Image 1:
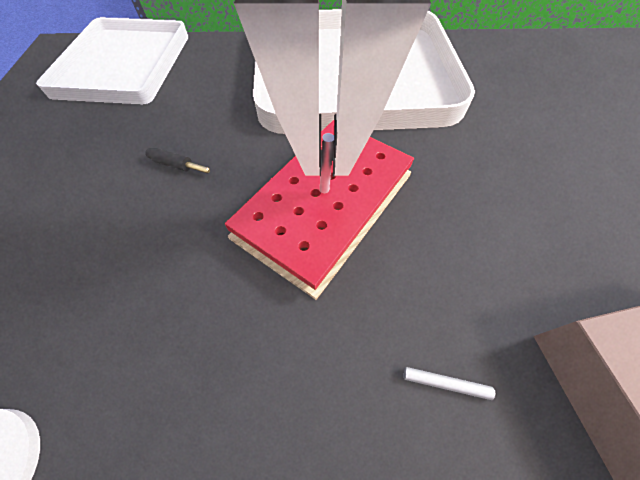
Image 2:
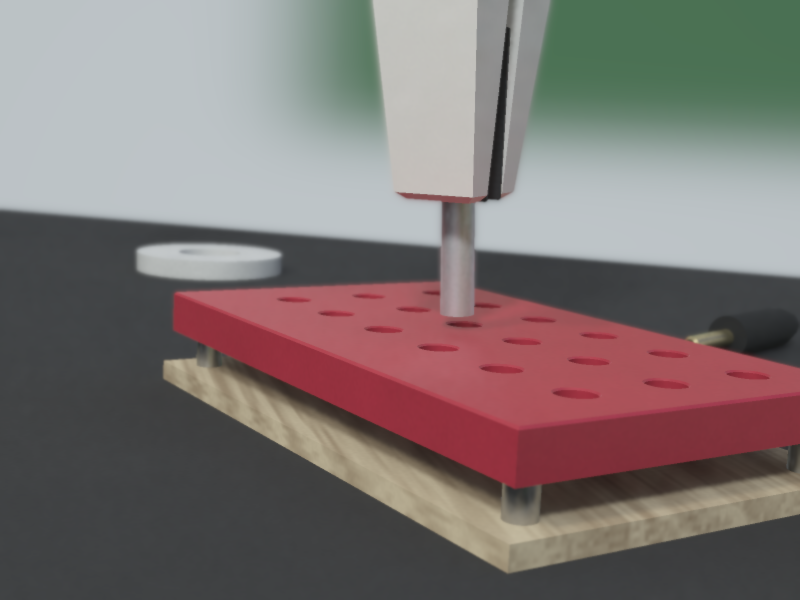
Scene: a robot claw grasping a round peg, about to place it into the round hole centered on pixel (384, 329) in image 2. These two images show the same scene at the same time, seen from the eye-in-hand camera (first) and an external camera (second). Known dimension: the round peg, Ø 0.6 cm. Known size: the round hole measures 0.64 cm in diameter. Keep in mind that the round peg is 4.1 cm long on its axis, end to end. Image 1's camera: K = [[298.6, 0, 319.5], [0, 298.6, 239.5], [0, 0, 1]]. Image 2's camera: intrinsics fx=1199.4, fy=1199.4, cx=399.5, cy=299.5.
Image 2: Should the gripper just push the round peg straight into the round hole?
No. Swing the round peg's top 2° to the right, pivoting on its tip. Shift the round peg 12.6 mm to the left and 4.1 mm nearer to the camera. Then guide it straight in.
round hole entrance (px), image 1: (338, 205)
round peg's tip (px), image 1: (324, 189)
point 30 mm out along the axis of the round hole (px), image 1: (341, 171)
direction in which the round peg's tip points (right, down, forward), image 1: [-0.04, 0.47, 0.88]
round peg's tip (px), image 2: (457, 313)
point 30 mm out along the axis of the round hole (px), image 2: (391, 154)
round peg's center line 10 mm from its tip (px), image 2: (457, 257)
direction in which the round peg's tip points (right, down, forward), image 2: [0.00, 0.98, 0.17]
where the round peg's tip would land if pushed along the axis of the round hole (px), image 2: (456, 328)
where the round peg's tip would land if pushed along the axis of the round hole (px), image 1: (324, 192)
